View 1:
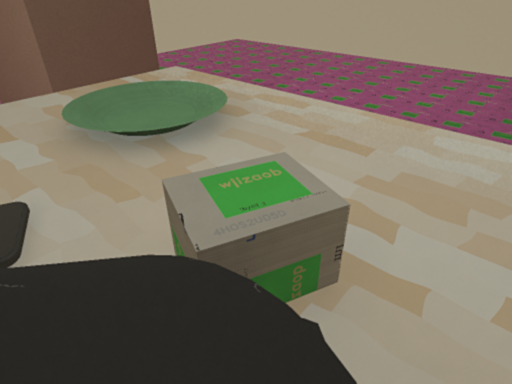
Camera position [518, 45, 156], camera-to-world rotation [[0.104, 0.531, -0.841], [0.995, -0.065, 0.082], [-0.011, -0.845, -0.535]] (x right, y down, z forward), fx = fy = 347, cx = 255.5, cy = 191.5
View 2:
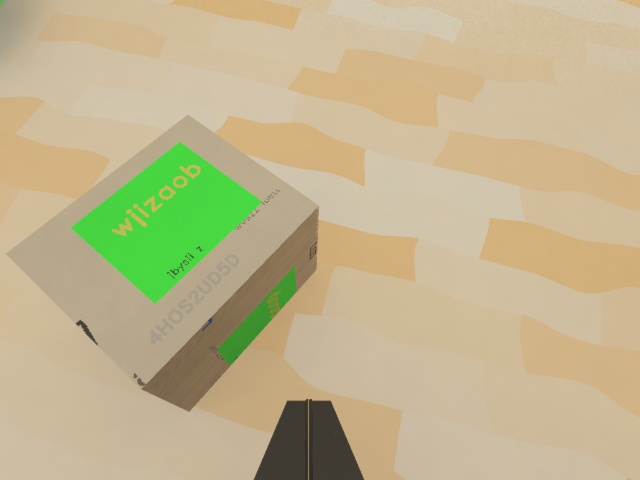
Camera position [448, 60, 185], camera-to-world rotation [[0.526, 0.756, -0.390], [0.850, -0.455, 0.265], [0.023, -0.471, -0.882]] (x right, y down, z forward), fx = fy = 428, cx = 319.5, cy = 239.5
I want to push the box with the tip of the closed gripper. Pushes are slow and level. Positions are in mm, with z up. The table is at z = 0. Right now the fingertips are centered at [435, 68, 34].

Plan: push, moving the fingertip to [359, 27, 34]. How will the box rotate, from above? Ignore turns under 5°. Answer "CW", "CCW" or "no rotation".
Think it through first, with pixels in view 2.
The push goes from [308, 415] to [107, 291].
In view 2, it goes mostly left.
The center of mass is at [188, 263]. Projected to the push's height, it's at [184, 256].
The push's line passes below the center of mass.
Pushing left, below the center of mass, turns it clockwise.
Answer: CW
